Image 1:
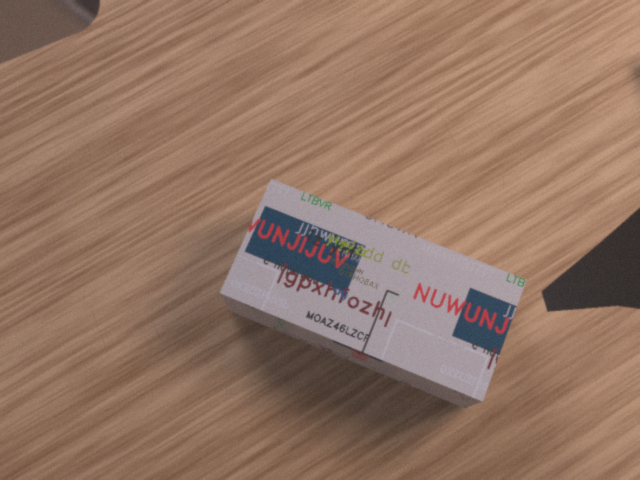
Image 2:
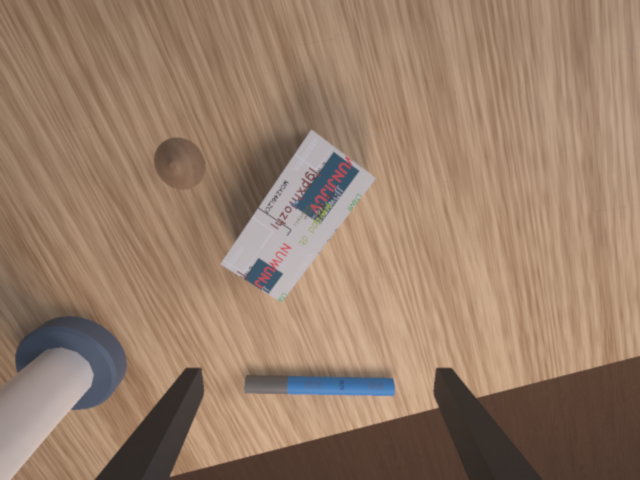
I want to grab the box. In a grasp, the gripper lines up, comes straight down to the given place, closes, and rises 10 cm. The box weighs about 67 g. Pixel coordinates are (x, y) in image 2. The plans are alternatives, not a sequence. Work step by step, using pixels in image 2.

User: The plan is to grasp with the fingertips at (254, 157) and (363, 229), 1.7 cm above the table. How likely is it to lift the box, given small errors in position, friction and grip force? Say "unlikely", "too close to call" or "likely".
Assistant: Way in: clear.
The fingers overlap it by 2.7 cm from their tips.
Width at the pads: 5.4 cm
Once gripped, the pads press on it head-on.
Weight: about 67 g
Center of mass: (297, 215), 1.9 cm horizontally from the middle of where it's gripped
The pads can hold that.
Answer: likely

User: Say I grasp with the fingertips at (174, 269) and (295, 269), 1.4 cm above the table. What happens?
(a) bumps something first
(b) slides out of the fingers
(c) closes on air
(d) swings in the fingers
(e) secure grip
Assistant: Way in: a finger hits the box at (292, 277).
Answer: a

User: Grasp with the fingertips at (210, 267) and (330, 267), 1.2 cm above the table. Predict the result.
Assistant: Way in: clear.
The fingers overlap it by 3.1 cm from their tips.
They meet a corner or a slope.
That's too steep for friction to hold.
Answer: It slips out as the fingers close.

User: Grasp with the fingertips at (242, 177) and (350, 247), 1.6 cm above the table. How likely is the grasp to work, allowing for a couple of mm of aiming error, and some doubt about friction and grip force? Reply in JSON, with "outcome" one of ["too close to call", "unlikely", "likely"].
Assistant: Way in: clear.
The fingers overlap it by 2.7 cm from their tips.
Width at the pads: 5.4 cm
Once gripped, the pads press on it head-on.
Weight: about 67 g
Center of mass: (297, 215), 0.1 cm horizontally from the middle of where it's gripped
The pads can hold that.
Answer: {"outcome": "likely"}

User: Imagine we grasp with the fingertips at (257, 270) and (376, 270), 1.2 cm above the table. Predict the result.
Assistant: Way in: a finger hits the box at (249, 278).
Answer: A finger hits the box on the way in.

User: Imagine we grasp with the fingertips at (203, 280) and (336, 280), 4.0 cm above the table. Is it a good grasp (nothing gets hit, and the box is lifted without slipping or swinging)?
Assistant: Way in: clear.
The fingers overlap it by 0.3 cm from their tips.
They meet a corner or a slope.
That's too steep for friction to hold.
Answer: No

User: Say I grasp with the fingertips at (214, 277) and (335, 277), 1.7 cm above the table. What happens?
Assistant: Way in: clear.
The fingers overlap it by 2.6 cm from their tips.
They meet a corner or a slope.
That's too steep for friction to hold.
Answer: It slips out as the fingers close.

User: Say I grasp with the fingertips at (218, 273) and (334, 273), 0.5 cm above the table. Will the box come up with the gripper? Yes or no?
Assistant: Way in: clear.
The fingers overlap it by 3.8 cm from their tips.
They meet a corner or a slope.
That's too steep for friction to hold.
Answer: No
